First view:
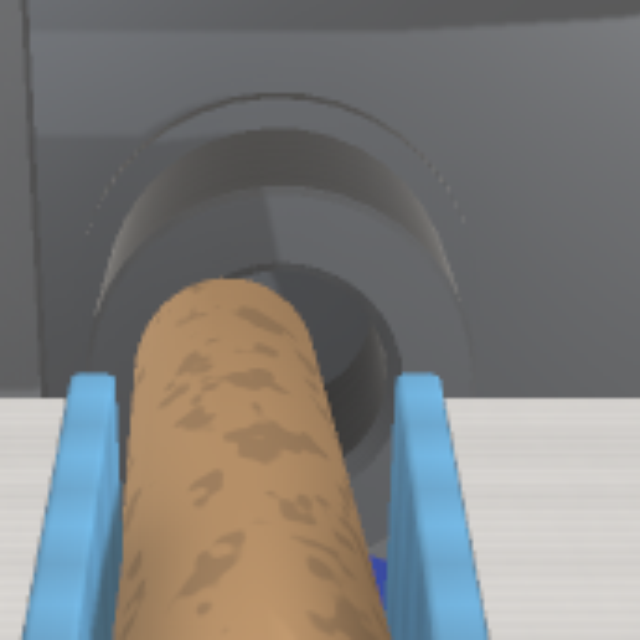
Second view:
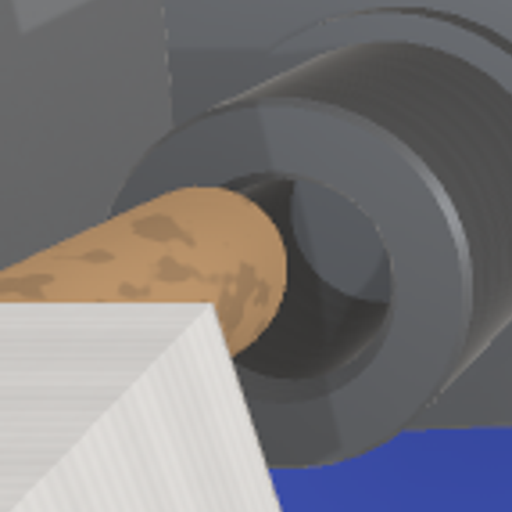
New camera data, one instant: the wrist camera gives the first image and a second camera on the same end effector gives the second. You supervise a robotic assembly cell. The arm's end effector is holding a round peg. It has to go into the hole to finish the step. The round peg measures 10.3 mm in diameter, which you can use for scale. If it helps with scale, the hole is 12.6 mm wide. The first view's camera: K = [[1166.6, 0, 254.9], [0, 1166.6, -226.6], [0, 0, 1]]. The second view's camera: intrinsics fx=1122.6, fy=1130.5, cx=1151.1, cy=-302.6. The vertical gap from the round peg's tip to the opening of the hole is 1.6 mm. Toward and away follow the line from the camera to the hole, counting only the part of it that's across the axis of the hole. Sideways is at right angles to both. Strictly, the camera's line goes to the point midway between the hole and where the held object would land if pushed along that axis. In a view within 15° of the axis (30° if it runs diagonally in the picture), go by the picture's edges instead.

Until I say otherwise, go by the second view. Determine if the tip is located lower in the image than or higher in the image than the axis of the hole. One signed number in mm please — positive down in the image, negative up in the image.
-3.4
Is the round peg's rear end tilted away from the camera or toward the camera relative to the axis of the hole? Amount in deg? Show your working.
If it were straight, the round peg would be seen about 46° from end-on
It's seen about 40° from end-on
Its rear end leans 46 - 40 = 6° toward the camera, so its tip points away from the camera
=> toward, 6 deg
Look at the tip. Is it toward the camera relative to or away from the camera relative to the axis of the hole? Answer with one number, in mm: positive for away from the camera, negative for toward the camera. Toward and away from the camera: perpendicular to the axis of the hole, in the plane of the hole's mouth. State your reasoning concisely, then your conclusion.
The second view: tip at (202, 272), hole at (278, 287)
The first view: tip at (225, 366), hole at (281, 382)
Let g be the gap along the axis, d the offset away from the second view's camera, and s the offset downward in the second view
s ≈ -3.4 mm
In the second view it looks 2.2 mm out along the axis: 0.7 g + 0.71 d + 0.02 s = 2.2
In the first view it looks -3.2 mm across the axis (right is positive): -0.85 d + 0.53 s = -3.2
Solving: g = 1.6 mm, d = 1.6 mm
=> 1.6
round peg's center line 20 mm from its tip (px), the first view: (245, 587)
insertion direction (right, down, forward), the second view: [0.00, -0.04, 1.00]
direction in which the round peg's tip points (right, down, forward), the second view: [-0.07, 0.06, 1.00]
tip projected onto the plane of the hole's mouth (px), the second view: (224, 257)
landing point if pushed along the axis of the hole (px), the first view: (225, 351)
